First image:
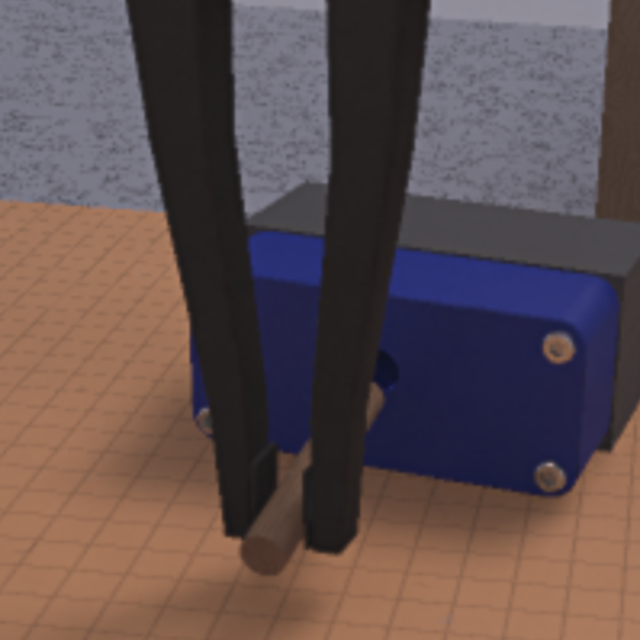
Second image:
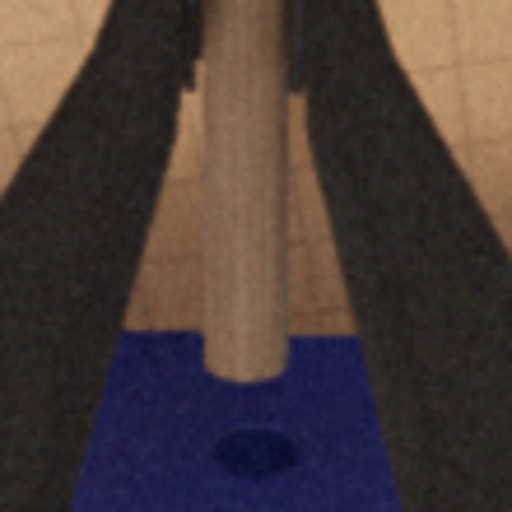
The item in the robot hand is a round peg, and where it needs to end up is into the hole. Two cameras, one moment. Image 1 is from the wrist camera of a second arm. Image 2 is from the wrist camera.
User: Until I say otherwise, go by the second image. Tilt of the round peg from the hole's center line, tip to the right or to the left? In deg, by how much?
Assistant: Right, 1 deg
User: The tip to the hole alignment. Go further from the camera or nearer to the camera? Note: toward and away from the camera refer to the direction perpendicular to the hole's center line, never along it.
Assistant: Nearer
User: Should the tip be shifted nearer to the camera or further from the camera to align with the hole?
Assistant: Nearer
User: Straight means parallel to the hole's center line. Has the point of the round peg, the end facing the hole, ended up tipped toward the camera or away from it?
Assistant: Toward the camera
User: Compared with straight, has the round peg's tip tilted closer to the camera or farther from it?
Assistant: Closer to the camera.
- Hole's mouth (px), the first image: [376, 370]
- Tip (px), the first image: [363, 396]
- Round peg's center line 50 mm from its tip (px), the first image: [270, 544]
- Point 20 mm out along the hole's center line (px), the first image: [341, 406]
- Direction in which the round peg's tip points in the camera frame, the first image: [0.26, -0.56, 0.78]
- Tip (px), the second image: [246, 362]
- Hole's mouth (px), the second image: [256, 450]
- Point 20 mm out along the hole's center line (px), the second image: [260, 302]
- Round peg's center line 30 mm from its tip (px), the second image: [245, 94]
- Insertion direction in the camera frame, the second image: [-0.03, 0.90, 0.43]
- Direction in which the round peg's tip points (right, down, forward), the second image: [0.00, 0.97, 0.26]
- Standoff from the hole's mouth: 11.4 mm
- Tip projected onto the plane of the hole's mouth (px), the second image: [244, 443]
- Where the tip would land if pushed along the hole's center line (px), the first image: [382, 376]
